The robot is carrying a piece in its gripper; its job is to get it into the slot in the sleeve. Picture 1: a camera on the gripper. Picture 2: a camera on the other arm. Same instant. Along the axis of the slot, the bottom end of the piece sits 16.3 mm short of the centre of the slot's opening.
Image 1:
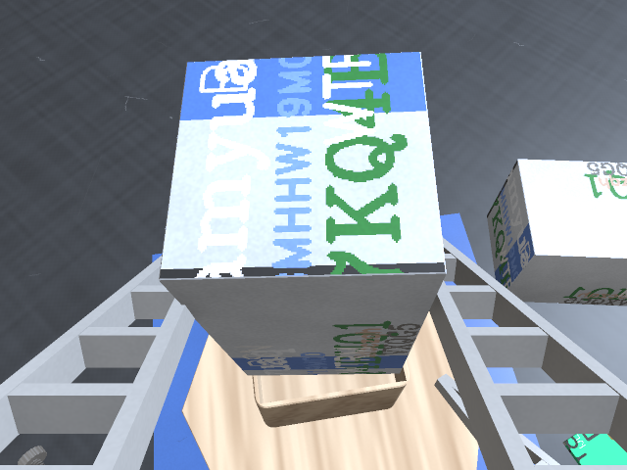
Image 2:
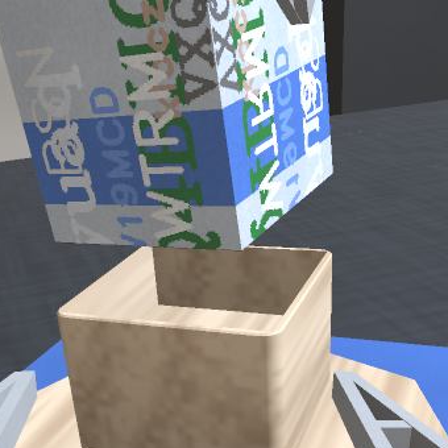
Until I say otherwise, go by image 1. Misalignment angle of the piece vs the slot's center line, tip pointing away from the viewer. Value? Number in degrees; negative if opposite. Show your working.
If it were straight, the piece would be seen about 22° from end-on
It's seen about 18° from end-on
Its back end leans 22 - 18 = 4° toward the viewer, so its tip points away from the viewer
Answer: 4
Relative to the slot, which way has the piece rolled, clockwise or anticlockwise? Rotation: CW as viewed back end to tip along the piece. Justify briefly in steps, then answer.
Across its tip, its midline runs from (251, 303) to (394, 300)
Matched to the slot, that would run from (251, 314) to (392, 289)
So it's rolled about 9° clockwise
Answer: Clockwise
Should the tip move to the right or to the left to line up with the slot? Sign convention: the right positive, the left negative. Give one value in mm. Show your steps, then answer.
Tip at (322, 301), slot at (321, 322)
Gap along the axis ≈ 16.3 mm
Pushed straight in, it lands at (321, 320)
Its miss has a component of 0.4 px to the left
Scale that way ≈ 2.96 px/mm
Offset = 0.4 / 2.96 = 0.1 mm
Answer: 0.1
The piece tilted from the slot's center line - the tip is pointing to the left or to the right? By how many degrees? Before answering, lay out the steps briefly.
Tip at (322, 301)
50 mm back along its center line: (312, 233)
If it were straight, that would be at (325, 218)
The difference has a component of 12.3 px to the left
At about 4.4 px/mm, that's 12.3 / 4.4 = 2.8 mm
Its back end leans asin(2.8 / 50) = 3° that way, so its tip points to the right
Answer: 3° right
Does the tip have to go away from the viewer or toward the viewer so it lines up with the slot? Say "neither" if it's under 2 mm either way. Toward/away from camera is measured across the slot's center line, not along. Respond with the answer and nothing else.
neither
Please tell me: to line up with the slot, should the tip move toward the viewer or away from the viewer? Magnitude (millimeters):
0.7 mm toward
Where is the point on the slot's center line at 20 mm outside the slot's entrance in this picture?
(322, 299)
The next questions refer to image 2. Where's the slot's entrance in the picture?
(201, 279)
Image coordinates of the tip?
(197, 207)
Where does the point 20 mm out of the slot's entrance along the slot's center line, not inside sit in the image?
(195, 191)
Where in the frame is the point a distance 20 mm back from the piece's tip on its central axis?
(181, 111)
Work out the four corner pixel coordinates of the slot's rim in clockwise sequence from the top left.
(59, 312), (151, 242), (327, 251), (272, 331)
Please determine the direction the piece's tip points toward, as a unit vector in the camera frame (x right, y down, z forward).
[0.17, 0.84, 0.52]
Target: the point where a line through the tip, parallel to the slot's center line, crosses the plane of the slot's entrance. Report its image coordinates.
(202, 278)
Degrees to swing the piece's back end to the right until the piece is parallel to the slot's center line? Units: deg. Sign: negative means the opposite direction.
5
